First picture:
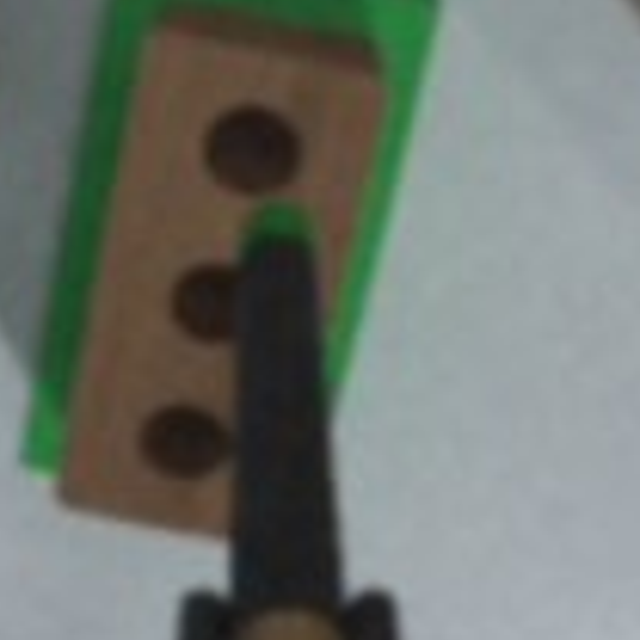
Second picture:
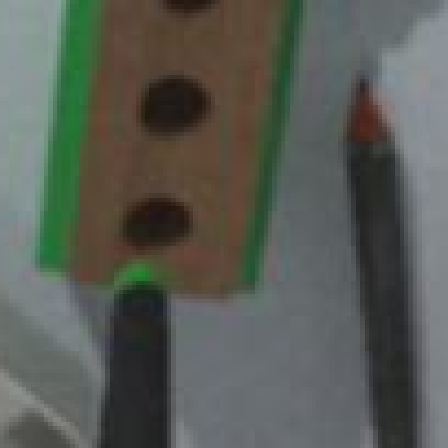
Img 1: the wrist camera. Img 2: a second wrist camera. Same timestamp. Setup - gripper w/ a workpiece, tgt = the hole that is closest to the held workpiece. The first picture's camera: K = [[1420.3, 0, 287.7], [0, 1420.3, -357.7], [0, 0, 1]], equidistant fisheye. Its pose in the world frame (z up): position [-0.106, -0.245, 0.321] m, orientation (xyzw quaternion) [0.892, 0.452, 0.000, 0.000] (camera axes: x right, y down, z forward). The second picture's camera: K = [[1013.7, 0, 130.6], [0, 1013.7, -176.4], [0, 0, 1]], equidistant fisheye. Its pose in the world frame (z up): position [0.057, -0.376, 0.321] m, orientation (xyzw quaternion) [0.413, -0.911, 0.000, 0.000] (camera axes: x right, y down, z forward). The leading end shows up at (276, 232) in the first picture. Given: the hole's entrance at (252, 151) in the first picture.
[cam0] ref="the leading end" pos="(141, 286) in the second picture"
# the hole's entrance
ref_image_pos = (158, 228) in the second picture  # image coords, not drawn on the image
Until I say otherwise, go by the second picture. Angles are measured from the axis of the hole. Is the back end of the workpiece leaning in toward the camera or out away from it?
toward

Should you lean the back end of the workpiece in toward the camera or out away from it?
away

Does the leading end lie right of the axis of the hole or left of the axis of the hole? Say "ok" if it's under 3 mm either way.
left

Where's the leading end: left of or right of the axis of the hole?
left

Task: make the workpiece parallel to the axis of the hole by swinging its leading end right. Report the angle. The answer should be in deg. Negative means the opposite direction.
-1
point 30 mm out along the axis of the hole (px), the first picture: (247, 210)
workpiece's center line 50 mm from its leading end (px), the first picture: (280, 391)
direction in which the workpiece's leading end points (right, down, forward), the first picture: [-0.02, -0.05, 1.00]
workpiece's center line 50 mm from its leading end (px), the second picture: (137, 384)
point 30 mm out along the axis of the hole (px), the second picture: (161, 274)
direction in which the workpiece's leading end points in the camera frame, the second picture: [0.02, 0.05, 1.00]
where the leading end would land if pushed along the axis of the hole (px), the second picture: (140, 227)
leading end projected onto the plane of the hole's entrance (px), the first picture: (277, 155)

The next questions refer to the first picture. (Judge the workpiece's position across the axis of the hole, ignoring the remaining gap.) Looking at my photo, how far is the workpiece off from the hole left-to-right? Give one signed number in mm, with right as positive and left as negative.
+4.9 mm

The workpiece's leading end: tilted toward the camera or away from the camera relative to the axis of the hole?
toward

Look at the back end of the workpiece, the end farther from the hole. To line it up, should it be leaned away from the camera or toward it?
Toward it
